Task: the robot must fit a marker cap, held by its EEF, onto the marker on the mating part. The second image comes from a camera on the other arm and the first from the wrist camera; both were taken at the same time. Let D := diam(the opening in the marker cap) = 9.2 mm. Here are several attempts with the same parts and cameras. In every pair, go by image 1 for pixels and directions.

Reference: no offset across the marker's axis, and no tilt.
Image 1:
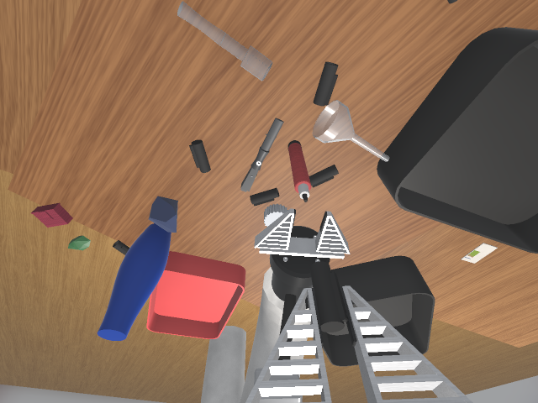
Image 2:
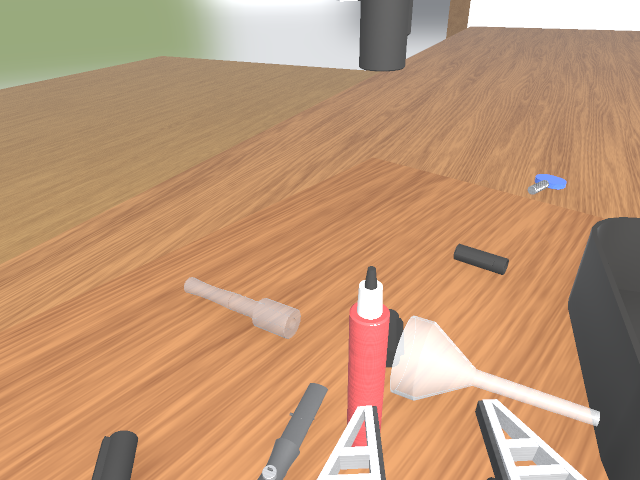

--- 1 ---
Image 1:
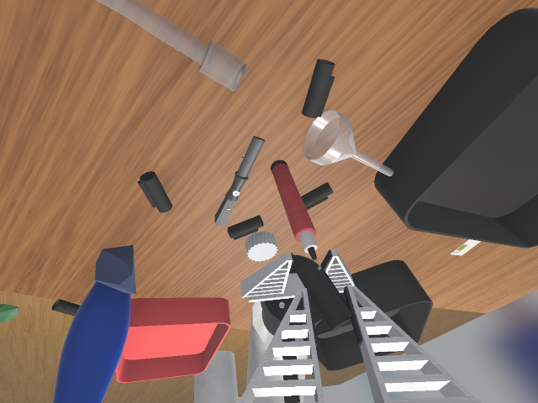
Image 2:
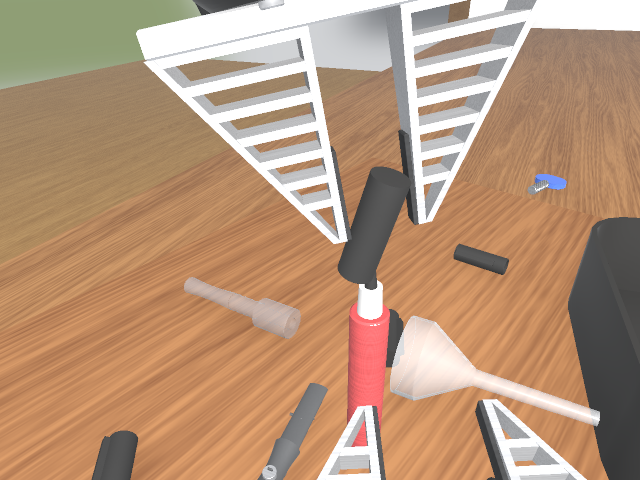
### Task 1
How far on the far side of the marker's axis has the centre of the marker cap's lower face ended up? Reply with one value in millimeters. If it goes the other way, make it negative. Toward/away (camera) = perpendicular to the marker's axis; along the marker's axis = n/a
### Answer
2.1
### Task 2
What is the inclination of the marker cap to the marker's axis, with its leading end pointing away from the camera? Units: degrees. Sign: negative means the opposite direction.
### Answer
-10
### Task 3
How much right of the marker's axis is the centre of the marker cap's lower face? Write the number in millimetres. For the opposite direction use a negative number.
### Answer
-6.6

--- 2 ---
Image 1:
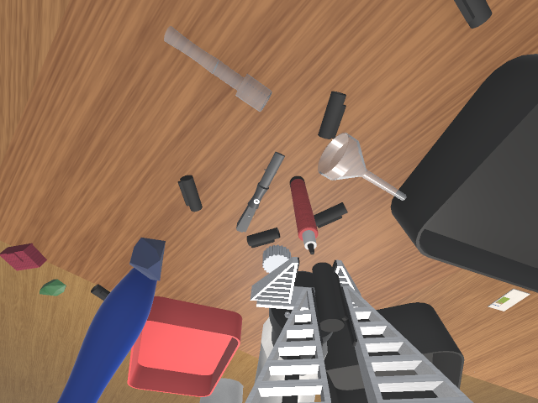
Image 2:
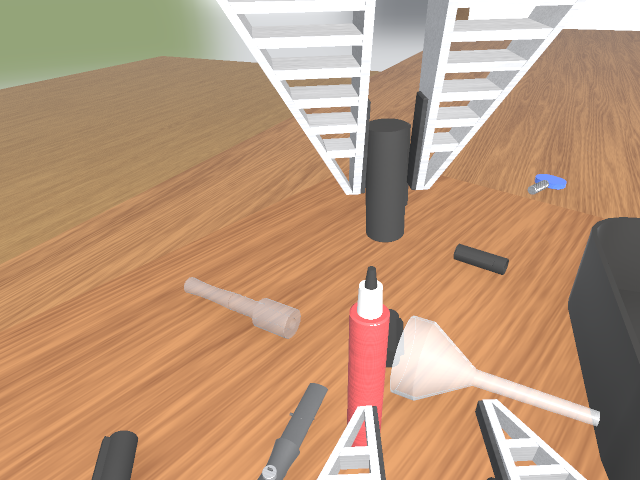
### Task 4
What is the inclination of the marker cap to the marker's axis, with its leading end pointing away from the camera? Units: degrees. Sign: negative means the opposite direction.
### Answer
-1
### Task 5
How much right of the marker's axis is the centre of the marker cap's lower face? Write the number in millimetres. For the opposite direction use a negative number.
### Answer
3.5
